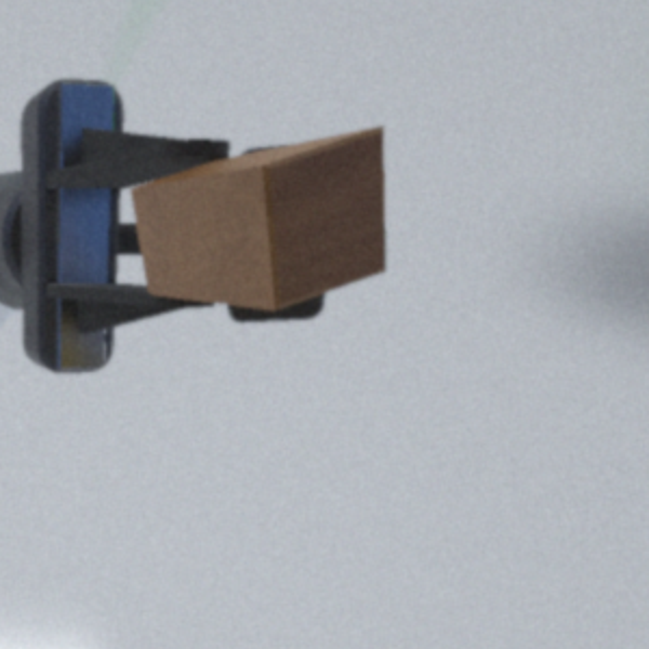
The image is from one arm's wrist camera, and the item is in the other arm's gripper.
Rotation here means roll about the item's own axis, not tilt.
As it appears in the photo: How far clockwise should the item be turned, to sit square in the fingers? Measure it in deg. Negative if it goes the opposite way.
16

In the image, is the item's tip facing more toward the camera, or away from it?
toward

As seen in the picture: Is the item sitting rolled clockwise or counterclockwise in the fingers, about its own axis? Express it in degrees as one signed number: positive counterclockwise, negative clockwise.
16

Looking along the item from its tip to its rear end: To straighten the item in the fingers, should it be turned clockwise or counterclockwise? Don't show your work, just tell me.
clockwise
